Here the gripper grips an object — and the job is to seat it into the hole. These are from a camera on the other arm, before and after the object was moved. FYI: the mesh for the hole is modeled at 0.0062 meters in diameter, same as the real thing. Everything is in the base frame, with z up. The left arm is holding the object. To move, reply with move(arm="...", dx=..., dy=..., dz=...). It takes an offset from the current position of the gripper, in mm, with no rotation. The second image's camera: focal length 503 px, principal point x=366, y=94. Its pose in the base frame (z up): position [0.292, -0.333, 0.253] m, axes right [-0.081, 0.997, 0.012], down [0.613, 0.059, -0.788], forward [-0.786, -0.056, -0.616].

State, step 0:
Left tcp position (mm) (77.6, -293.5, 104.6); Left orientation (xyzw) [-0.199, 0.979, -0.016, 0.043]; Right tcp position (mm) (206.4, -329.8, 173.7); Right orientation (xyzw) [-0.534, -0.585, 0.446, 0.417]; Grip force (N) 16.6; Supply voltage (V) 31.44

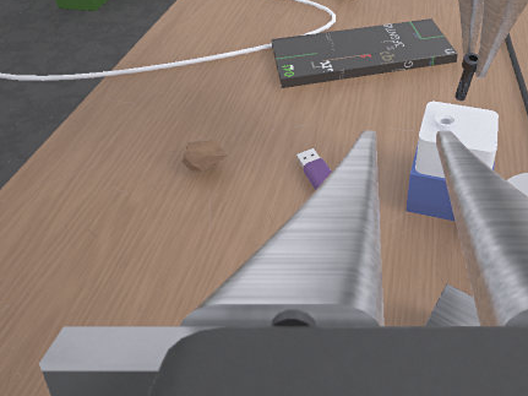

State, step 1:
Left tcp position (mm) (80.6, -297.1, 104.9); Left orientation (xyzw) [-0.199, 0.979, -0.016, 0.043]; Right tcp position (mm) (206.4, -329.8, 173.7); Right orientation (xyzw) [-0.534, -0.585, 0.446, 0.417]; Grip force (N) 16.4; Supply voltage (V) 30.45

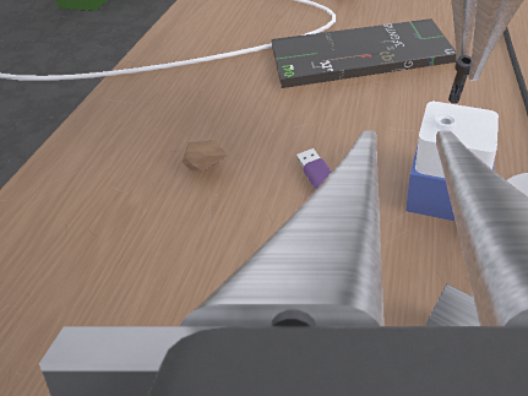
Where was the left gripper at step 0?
(77.6, -293.5, 104.6)

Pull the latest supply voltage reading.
30.45 V

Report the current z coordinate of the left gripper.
104.9
